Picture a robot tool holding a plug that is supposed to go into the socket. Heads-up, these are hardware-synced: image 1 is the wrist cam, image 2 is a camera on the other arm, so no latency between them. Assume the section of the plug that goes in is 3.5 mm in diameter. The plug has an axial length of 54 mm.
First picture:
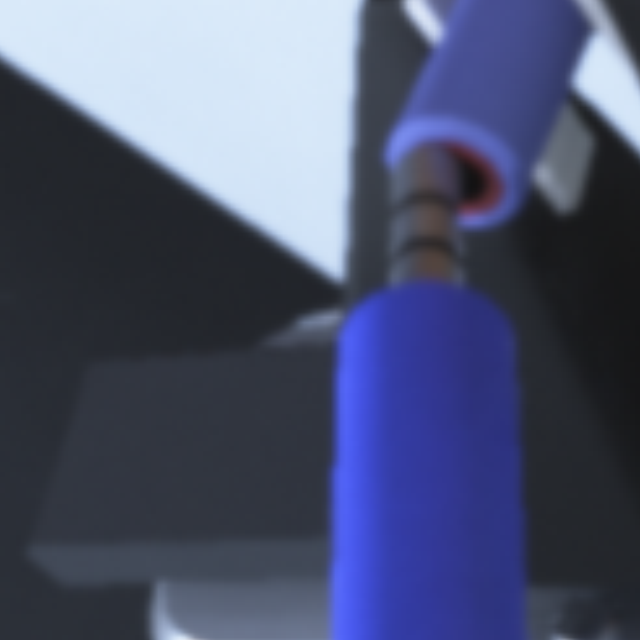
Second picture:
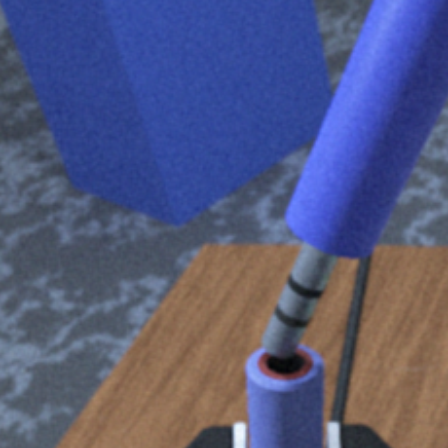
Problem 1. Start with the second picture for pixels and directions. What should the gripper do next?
Tilt the plug's back end 21° left, pivoting on its tip. Move the plug 0.8 mm right and 1.4 mm to the near side. Then guide it straight in.
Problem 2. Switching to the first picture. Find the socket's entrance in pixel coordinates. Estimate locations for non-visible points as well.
[454, 177]
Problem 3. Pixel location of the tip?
[426, 166]
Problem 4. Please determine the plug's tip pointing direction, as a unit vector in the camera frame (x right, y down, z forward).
[0.00, -0.75, 0.66]
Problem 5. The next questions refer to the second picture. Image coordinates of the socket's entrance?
[285, 363]
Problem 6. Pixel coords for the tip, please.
[276, 350]
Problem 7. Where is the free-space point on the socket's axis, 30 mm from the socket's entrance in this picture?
[280, 53]
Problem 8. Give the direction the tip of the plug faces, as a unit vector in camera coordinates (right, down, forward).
[-0.32, 0.74, 0.59]
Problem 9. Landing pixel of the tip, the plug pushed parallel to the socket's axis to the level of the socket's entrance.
[276, 354]
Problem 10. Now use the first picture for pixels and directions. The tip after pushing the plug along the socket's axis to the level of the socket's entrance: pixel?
[429, 159]
